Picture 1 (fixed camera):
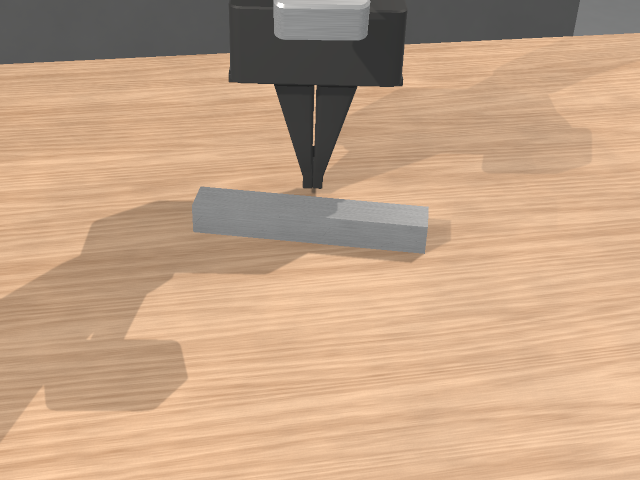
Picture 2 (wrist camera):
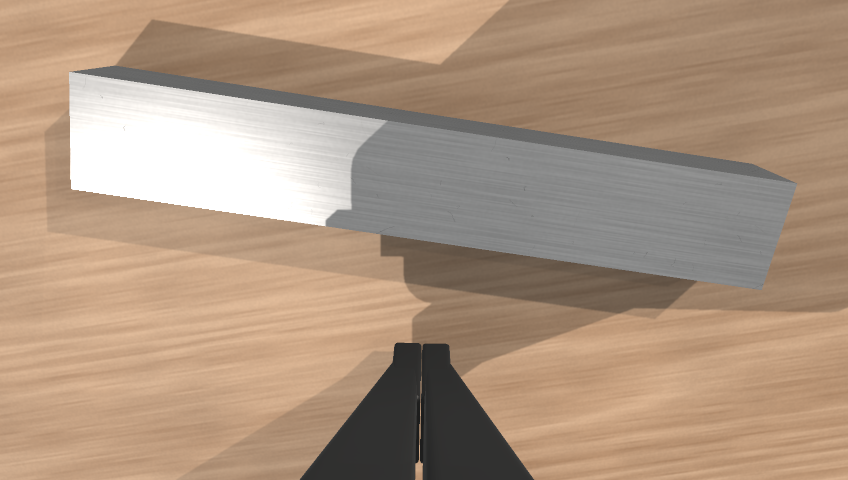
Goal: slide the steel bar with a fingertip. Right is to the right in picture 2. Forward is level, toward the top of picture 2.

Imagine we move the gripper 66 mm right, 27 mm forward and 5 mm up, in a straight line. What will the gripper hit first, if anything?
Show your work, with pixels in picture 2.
Path of the gripper's tip: (421, 373) to (699, 283)
Height above the table: 8 mm to 12 mm
After 59 mm, a finger hits the steel bar at (700, 279).
Answer: The steel bar

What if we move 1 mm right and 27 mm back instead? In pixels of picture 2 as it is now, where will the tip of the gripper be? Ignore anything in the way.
(425, 462)

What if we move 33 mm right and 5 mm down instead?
(547, 364)

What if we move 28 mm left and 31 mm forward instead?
(307, 259)
